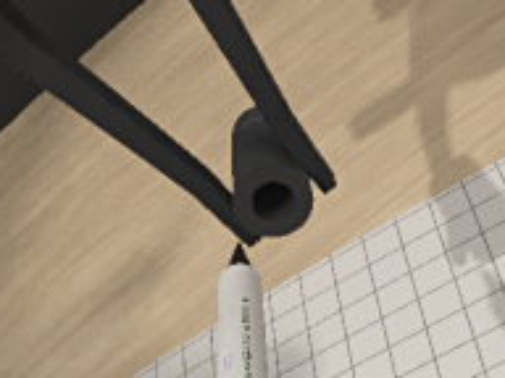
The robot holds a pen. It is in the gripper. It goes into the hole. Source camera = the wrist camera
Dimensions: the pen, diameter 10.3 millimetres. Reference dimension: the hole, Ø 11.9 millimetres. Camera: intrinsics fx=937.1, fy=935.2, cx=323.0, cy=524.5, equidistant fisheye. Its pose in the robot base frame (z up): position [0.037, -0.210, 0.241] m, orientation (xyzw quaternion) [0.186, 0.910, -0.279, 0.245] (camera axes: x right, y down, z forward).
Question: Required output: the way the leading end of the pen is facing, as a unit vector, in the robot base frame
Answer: [0.00, -0.98, -0.20]
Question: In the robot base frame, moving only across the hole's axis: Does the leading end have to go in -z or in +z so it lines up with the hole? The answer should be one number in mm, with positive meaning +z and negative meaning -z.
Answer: -0.2
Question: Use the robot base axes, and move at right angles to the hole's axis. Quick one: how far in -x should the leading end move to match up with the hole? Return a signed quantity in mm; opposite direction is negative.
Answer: 11.6
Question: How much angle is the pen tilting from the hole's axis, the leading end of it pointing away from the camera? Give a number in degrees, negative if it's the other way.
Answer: 0
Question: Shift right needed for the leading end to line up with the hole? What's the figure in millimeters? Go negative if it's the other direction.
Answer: 9.7
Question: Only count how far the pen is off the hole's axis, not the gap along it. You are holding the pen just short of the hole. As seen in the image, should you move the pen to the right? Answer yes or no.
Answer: Yes
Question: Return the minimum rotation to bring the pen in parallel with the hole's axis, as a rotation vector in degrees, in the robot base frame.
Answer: [0, 0, 0]
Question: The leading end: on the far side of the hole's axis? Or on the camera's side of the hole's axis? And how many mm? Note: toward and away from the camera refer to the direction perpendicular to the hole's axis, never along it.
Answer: 6.3 mm to the far side
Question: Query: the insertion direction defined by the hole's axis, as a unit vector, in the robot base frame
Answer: [0.00, -0.98, -0.20]
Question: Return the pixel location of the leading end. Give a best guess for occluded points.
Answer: (238, 243)
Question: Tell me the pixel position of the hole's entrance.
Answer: (273, 201)
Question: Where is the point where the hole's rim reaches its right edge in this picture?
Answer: (295, 200)
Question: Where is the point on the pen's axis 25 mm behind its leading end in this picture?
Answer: (240, 288)
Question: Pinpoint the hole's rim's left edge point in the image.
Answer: (250, 203)
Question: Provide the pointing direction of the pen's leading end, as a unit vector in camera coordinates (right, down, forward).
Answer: [-0.09, -0.68, 0.73]
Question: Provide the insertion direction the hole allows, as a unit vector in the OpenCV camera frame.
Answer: [-0.09, -0.68, 0.73]
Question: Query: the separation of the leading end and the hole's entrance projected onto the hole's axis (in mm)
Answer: 11.4
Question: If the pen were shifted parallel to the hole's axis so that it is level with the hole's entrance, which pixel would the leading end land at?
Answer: (238, 225)
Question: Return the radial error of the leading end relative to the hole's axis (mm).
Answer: 11.6
